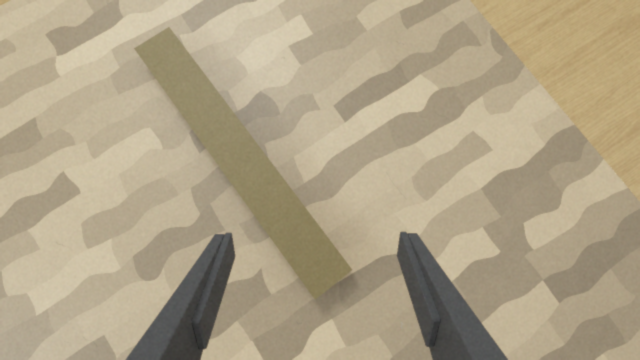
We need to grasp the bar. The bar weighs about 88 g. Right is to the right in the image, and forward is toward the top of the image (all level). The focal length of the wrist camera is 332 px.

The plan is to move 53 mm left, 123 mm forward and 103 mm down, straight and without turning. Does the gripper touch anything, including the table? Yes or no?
Yes

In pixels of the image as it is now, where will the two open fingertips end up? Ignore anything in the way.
(204, 76) and (284, 76)
